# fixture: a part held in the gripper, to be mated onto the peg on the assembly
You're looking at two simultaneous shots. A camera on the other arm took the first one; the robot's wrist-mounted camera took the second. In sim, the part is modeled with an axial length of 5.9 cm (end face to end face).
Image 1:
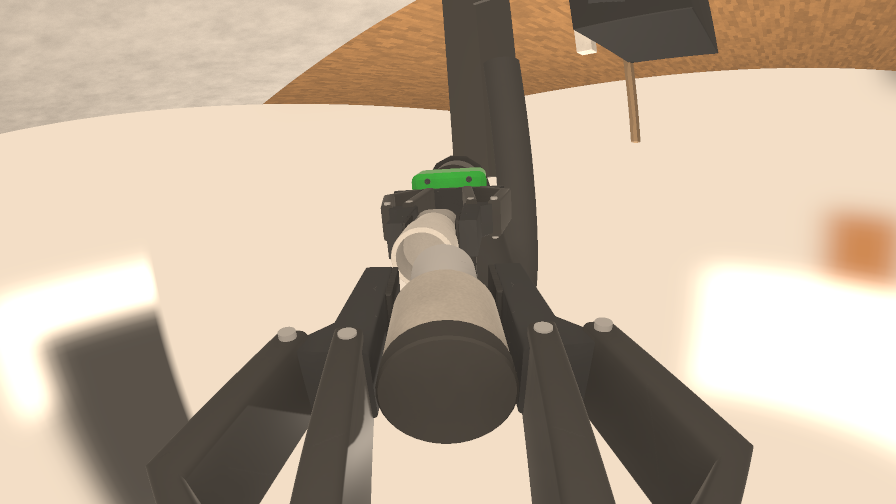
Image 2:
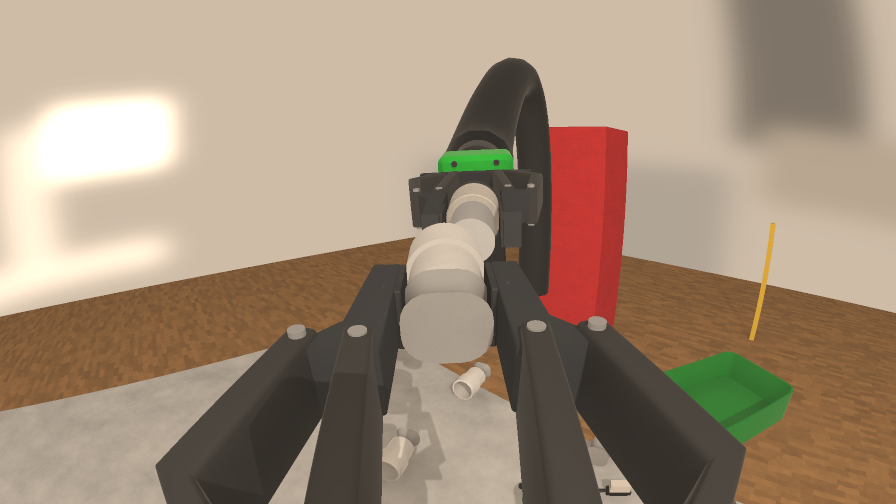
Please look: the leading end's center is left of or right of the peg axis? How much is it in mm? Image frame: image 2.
10.4 mm left
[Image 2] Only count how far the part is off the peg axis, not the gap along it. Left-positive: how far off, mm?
10.4 mm
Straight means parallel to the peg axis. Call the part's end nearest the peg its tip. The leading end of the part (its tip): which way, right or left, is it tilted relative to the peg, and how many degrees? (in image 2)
Left, 6°
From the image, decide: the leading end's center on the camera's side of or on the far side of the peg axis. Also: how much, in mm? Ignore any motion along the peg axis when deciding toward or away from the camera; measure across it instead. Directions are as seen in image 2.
3.2 mm to the camera's side
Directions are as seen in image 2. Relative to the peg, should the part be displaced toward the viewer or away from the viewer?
Away from the viewer
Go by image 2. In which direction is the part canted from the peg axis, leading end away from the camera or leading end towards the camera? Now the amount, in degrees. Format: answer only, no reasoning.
3° away
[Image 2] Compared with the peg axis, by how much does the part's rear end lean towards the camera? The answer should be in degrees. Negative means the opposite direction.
+3
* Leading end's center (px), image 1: (422, 259)
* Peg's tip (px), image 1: (443, 274)
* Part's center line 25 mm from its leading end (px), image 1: (429, 244)
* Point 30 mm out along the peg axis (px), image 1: (442, 248)
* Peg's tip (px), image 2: (470, 241)
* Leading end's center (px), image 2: (444, 257)
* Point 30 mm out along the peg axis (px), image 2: (468, 266)
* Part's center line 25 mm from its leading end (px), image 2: (445, 281)
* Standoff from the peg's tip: 31.6 mm
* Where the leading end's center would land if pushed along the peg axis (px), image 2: (451, 232)
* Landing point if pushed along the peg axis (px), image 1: (419, 287)
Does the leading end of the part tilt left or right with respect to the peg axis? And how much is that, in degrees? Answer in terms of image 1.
6° left
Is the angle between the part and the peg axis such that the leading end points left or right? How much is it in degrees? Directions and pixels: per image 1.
6° left
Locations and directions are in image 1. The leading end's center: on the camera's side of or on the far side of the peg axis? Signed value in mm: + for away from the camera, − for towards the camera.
+6.1
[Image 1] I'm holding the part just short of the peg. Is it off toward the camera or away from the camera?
It's off away from the camera.
